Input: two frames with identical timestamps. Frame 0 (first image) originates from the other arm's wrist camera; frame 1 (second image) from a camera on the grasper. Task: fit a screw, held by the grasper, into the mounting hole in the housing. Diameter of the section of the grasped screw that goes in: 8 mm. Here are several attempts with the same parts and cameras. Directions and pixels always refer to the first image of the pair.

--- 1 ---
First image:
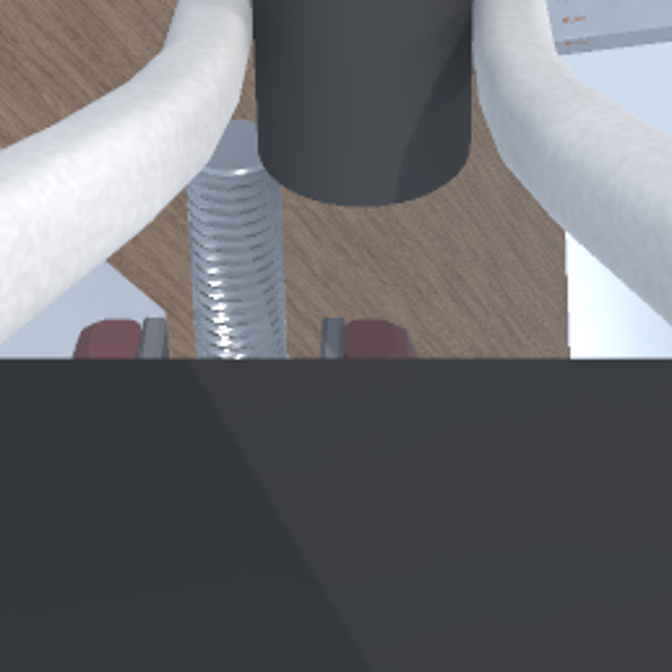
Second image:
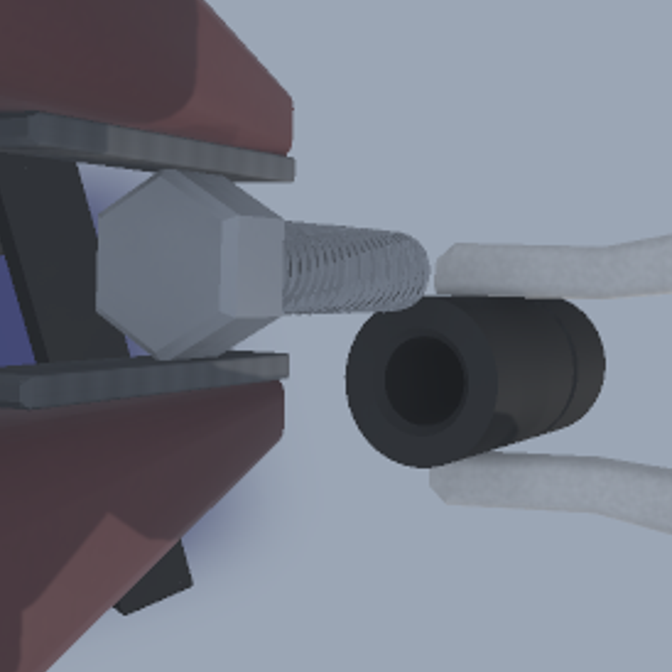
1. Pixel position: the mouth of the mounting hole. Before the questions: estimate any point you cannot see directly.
(364, 142)

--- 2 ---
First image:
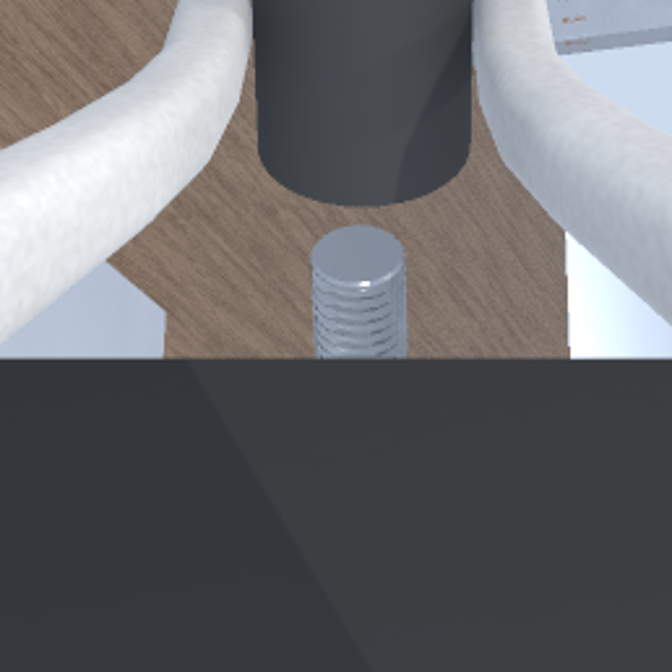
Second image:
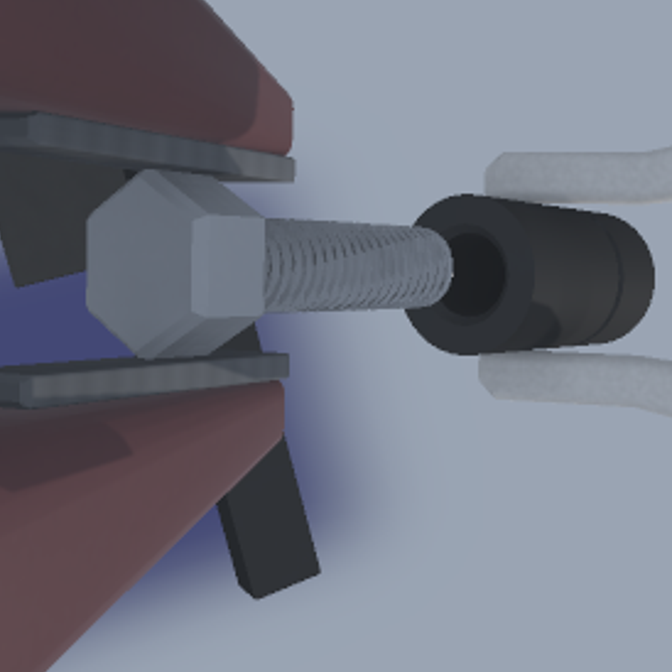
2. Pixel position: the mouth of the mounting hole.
(364, 142)

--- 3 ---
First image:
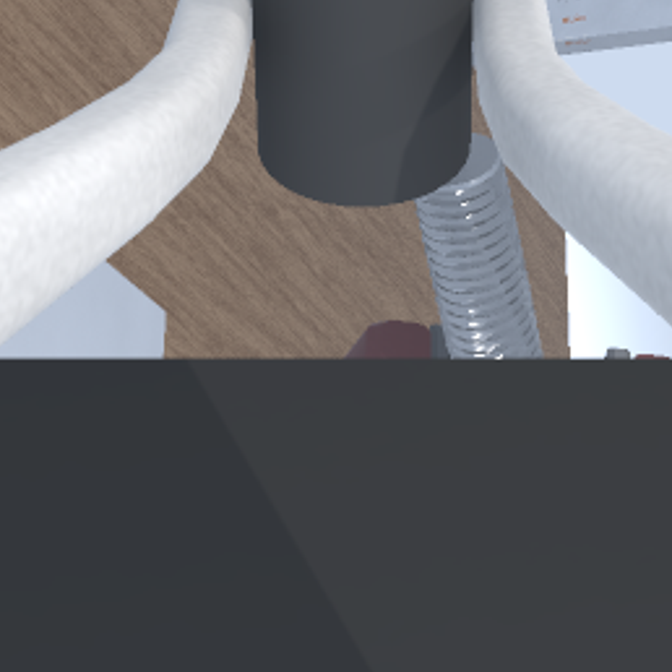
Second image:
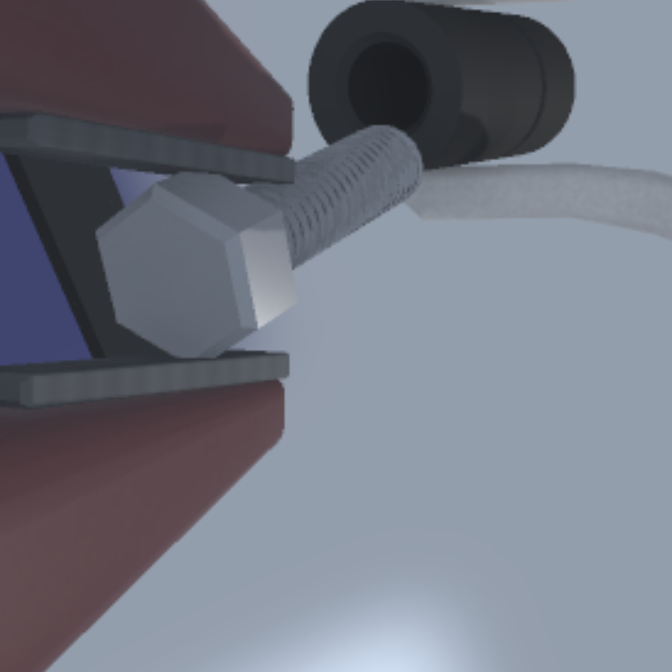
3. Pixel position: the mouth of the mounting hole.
(364, 142)
